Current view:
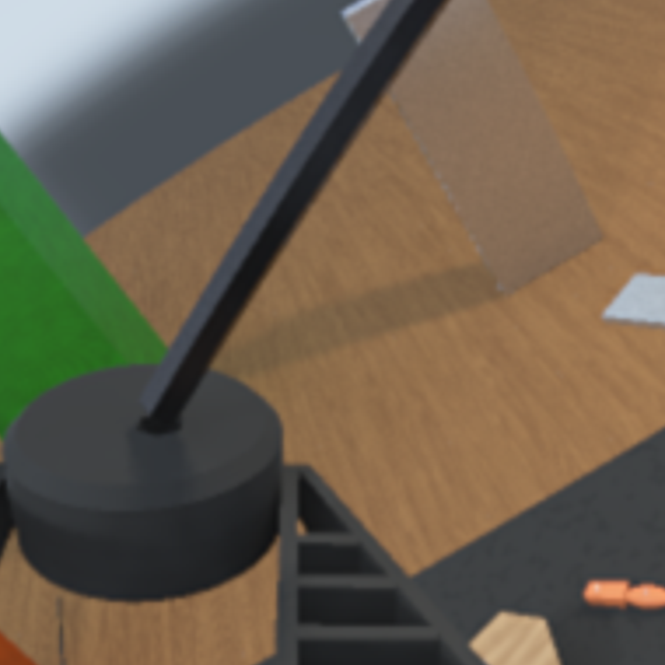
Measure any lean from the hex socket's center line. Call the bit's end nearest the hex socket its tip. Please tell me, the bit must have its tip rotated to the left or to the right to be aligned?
To the right.
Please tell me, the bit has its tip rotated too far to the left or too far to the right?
Too far to the left.
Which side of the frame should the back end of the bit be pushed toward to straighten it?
Left
